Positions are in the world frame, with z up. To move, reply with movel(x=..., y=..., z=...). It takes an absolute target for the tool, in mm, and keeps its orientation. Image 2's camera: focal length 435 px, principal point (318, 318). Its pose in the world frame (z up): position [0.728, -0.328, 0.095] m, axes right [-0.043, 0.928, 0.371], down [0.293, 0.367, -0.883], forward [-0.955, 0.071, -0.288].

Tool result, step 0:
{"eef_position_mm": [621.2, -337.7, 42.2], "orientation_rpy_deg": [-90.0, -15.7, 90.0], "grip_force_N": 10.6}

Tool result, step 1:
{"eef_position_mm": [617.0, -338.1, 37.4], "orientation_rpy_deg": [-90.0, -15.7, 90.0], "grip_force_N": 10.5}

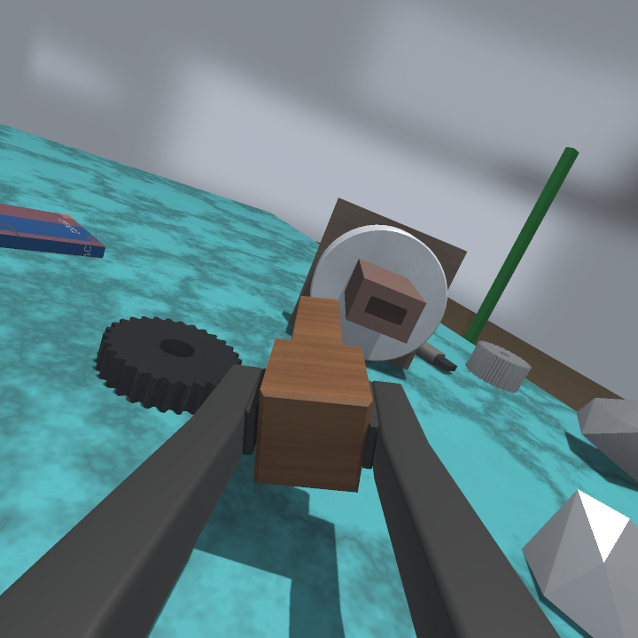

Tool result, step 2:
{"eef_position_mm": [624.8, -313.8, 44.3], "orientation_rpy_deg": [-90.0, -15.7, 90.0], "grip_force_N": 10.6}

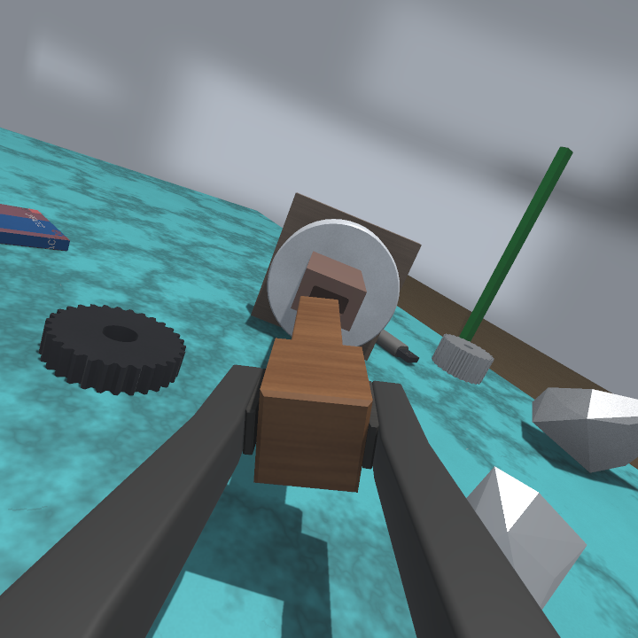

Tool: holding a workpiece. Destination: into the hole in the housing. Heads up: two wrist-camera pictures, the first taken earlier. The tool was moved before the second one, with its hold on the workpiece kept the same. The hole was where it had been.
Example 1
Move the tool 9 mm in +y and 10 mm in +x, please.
movel(x=634.8, y=-304.8, z=44.3)
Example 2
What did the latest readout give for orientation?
[-90.0, -15.7, 90.0]
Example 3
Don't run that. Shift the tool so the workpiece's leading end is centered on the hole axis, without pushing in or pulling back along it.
movel(x=624.8, y=-310.2, z=46.4)
